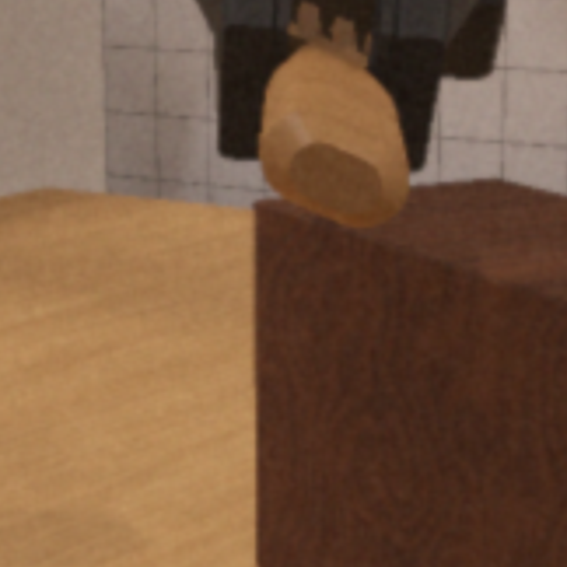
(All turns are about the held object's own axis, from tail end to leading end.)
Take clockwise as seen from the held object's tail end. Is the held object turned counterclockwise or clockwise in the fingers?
Counterclockwise
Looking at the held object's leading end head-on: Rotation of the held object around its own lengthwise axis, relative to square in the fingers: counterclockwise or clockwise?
Clockwise
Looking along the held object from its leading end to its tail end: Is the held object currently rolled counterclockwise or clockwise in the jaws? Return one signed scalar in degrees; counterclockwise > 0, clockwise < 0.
-20
